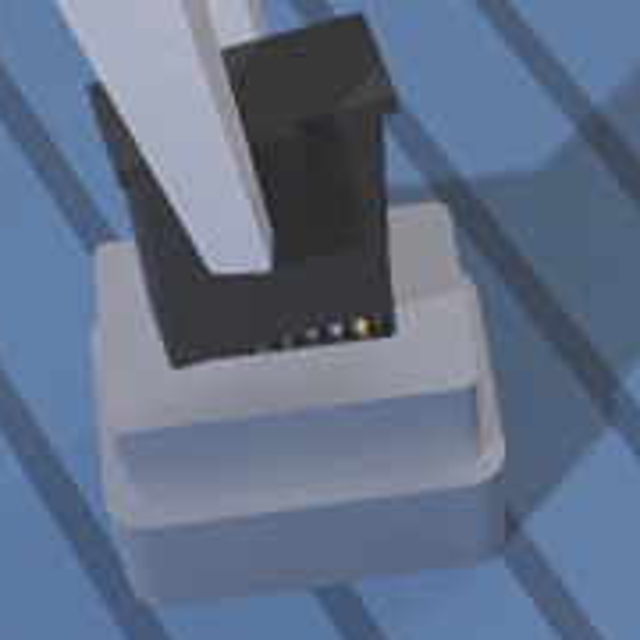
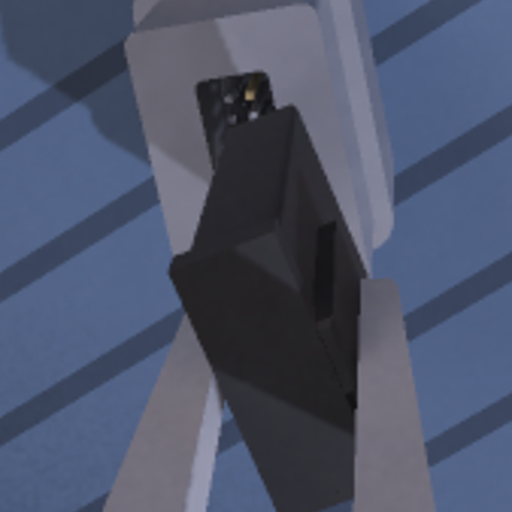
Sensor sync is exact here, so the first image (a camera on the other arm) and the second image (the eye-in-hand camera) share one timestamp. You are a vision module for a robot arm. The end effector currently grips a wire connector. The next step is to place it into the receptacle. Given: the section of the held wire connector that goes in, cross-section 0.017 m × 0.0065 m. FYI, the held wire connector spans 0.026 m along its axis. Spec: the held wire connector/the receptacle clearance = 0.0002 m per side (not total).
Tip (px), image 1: (271, 305)
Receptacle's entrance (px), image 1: (283, 314)
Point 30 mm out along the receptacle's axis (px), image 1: (242, 53)
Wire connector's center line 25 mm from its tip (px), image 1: (242, 94)
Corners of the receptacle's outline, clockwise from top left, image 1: (167, 292), (388, 264), (399, 336), (175, 365)
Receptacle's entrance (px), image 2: (249, 164)
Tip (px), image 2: (297, 203)
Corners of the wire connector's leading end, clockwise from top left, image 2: (223, 129), (295, 101), (369, 276), (299, 303)
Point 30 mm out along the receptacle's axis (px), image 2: (186, 354)
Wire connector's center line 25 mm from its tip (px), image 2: (278, 376)
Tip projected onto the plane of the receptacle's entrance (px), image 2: (306, 161)
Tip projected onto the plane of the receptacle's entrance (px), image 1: (282, 371)
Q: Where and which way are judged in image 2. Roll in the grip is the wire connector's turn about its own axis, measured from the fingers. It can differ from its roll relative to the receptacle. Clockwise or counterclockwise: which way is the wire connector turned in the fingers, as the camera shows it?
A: counterclockwise
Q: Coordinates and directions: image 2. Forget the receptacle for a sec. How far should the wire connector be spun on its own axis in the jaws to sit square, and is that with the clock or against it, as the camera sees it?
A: 20 degrees with the clock
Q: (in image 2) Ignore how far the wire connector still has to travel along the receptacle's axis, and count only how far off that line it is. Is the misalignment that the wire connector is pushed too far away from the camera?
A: No
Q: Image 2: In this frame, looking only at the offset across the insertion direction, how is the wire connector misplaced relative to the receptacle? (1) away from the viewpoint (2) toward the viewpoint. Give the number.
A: 2
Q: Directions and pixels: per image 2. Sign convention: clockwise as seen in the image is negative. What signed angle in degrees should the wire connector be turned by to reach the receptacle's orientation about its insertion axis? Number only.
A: -11
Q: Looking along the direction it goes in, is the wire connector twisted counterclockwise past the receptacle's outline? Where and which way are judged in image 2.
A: Yes.
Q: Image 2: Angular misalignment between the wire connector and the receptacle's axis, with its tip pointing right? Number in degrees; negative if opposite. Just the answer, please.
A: -2
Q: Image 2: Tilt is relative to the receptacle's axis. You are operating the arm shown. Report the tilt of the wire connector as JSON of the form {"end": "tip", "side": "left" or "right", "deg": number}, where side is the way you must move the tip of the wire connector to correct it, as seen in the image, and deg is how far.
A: {"end": "tip", "side": "right", "deg": 2}
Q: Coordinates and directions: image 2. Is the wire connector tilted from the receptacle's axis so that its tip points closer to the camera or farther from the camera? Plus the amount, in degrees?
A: Farther, 2 deg
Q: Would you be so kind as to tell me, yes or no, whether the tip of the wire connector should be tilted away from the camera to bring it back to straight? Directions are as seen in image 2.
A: No
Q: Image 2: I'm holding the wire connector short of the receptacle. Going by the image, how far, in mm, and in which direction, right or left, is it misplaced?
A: 5 mm, right
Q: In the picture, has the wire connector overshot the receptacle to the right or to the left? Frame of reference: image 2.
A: It has overshot to the right.
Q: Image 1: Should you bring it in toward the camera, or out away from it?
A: Out away from it
